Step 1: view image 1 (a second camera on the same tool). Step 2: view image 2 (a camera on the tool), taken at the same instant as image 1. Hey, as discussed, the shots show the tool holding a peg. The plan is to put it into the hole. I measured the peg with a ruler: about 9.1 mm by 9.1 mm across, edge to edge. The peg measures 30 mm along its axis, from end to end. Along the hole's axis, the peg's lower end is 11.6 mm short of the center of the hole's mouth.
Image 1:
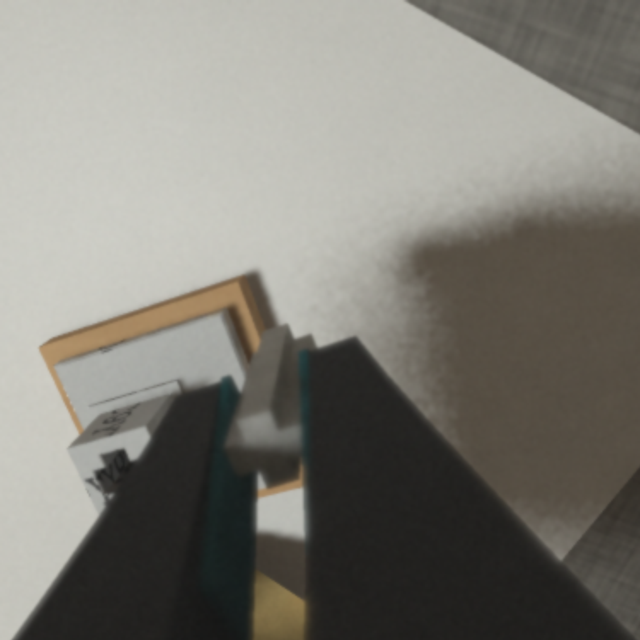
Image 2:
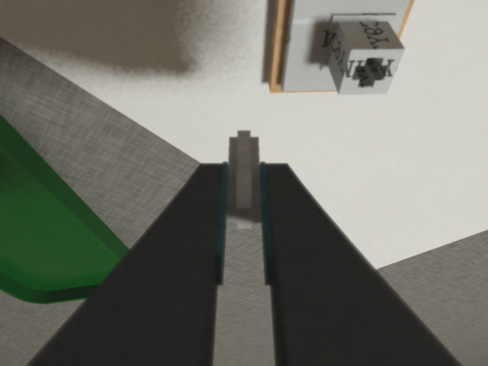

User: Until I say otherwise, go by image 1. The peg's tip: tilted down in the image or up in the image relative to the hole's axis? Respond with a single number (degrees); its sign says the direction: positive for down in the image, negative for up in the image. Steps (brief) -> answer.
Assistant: Tip at (286, 355)
30 mm back along its center line: (268, 450)
If it were straight, that would be at (246, 440)
The difference has a component of 8.7 px down in the image
At about 8.09 px/mm, that's 8.7 / 8.09 = 1.1 mm
Its back end leans asin(1.1 / 30) = 2° that way, so its tip points up in the image
Final answer: -2
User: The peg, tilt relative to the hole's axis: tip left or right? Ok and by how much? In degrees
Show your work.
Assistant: Tip at (286, 355)
30 mm back along its center line: (268, 450)
If it were straight, that would be at (246, 440)
The difference has a component of 22.0 px right
At about 8.83 px/mm, that's 22.0 / 8.83 = 2.5 mm
Its back end leans asin(2.5 / 30) = 5° that way, so its tip points left
Final answer: 5° left
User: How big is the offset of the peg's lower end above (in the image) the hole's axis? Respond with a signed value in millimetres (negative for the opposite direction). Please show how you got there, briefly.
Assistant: Tip at (286, 355), hole at (123, 476)
Gap along the axis ≈ 11.6 mm
Pushed straight in, it lands at (297, 331)
Its miss has a component of 155.8 px up in the image
Scale that way ≈ 5.45 px/mm
Offset = 155.8 / 5.45 = 28.6 mm
Final answer: 28.6
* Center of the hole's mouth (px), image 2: (370, 73)
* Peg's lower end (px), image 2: (243, 141)
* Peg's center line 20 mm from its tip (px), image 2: (243, 189)
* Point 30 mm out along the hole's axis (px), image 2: (403, 143)
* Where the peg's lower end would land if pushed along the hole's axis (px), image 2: (241, 116)
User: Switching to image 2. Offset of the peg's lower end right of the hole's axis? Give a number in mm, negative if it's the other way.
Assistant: -42.3
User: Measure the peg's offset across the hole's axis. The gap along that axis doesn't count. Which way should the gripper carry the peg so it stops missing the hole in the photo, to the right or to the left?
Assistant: It should carry it to the right.
